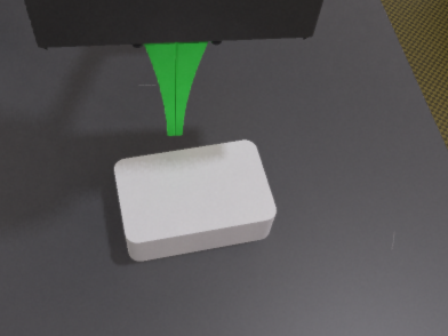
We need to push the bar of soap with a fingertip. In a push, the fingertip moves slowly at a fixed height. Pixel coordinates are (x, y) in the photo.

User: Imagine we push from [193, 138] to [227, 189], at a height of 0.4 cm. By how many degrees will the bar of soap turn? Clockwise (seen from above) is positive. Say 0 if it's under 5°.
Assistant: 23
